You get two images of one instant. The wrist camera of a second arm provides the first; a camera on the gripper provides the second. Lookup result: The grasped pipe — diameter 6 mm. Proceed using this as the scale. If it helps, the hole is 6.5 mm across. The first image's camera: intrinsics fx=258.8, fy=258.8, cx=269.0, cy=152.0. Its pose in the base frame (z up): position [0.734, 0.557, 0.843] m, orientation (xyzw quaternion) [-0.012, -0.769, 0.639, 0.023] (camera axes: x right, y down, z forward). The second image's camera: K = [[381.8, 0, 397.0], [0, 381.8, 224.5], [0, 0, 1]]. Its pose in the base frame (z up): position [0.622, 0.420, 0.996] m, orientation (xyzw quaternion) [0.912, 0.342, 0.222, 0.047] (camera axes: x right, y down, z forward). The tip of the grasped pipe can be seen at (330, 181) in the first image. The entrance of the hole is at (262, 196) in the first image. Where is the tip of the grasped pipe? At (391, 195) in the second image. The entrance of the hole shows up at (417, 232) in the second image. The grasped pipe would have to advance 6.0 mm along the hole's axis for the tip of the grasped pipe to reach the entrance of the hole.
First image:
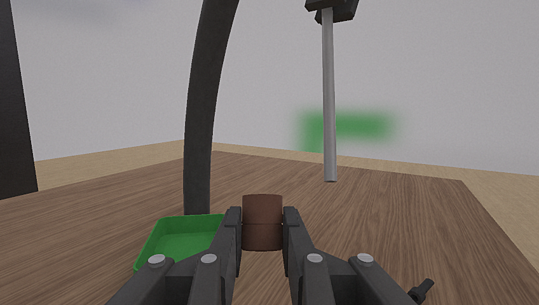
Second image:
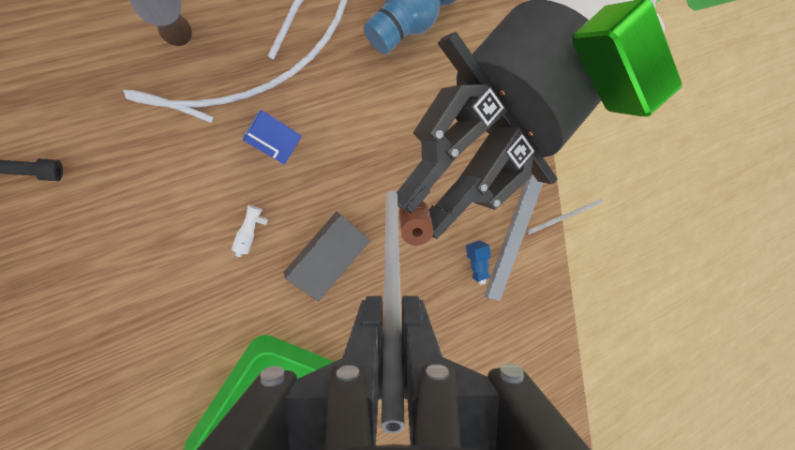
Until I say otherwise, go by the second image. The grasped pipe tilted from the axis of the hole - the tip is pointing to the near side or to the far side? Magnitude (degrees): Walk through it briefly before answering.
If it were straight, the grasped pipe would be seen about 29° from end-on
It's seen about 27° from end-on
Its rear end leans 29 - 27 = 2° to the near side, so its tip points to the far side
Answer: Far side, 2°
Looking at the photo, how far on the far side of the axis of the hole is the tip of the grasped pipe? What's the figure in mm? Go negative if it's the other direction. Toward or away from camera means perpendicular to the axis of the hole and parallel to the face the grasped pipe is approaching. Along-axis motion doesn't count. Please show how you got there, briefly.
The second image: tip at (391, 195), hole at (417, 232)
The first image: tip at (330, 181), hole at (262, 196)
Let g be the gap along the axis, d the offset away from the second image's camera, and s the offset to the right in the second image
s ≈ -11.7 mm
In the second image it looks -21.6 mm out along the axis: 0.57 g + 0.82 d + 0.04 s = -21.6
In the first image it looks 6.7 mm out along the axis: 0.99 g - 0.06 d + 0.09 s = 6.7
Solving: g = 6.0 mm, d = -30.0 mm
Answer: -30.0
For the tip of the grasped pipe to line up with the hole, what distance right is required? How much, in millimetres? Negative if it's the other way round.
11.7
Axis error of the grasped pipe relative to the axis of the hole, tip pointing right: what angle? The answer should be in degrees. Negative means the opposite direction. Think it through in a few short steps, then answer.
Tip at (391, 195)
50 mm back along its center line: (392, 249)
If it were straight, that would be at (396, 252)
The difference has a component of 3.4 px left
At about 2.36 px/mm, that's 3.4 / 2.36 = 1.4 mm
Its rear end leans asin(1.4 / 50) = 2° that way, so its tip points right
Answer: 2
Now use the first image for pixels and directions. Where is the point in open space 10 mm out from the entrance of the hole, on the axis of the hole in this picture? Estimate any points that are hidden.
(262, 175)
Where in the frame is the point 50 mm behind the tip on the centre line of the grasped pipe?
(328, 85)
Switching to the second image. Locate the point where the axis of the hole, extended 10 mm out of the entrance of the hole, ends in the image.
(418, 242)
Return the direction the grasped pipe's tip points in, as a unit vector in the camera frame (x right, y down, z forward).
[-0.02, -0.52, 0.85]
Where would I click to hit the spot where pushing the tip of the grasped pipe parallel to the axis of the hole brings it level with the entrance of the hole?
(391, 190)
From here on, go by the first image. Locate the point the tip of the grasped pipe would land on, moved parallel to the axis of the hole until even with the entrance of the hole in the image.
(331, 194)
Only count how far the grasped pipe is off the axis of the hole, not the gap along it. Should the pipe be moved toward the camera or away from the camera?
away from the camera
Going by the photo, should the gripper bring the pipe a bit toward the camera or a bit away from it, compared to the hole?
A bit away from the camera, 3.0 mm.
